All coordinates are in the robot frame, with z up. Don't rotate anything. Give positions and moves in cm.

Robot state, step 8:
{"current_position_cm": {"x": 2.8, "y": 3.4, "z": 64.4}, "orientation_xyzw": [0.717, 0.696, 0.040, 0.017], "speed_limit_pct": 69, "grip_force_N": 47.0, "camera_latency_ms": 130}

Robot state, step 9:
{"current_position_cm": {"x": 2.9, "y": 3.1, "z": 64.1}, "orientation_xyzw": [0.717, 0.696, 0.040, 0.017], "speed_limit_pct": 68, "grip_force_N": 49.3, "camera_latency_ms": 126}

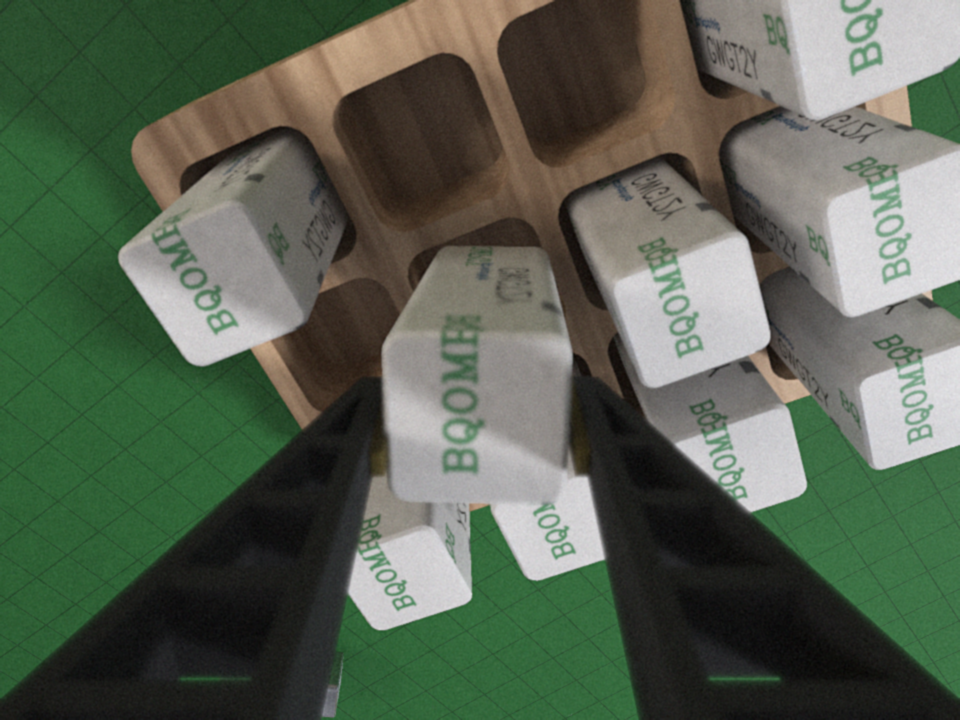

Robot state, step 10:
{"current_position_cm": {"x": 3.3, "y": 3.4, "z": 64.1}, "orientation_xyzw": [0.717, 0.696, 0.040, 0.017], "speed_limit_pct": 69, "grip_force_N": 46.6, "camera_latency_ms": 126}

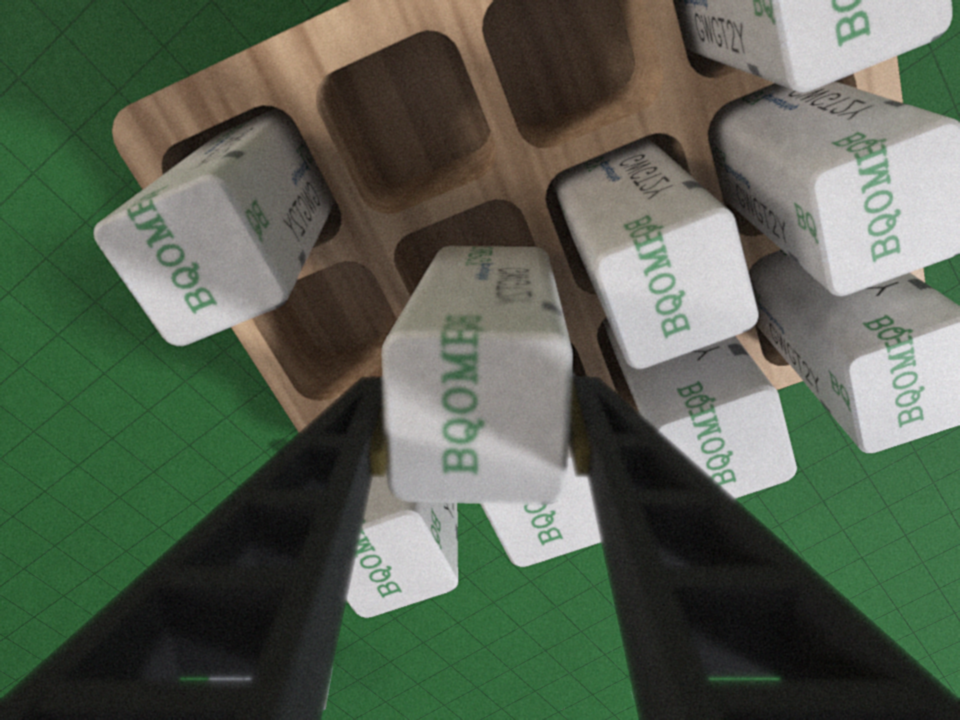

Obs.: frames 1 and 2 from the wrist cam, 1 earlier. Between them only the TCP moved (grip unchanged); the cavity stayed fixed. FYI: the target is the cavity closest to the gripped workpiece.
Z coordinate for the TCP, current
64.1

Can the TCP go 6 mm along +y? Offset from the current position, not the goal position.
{"x": 0.0, "y": 0.6, "z": 0.0}

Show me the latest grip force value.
46.6 N
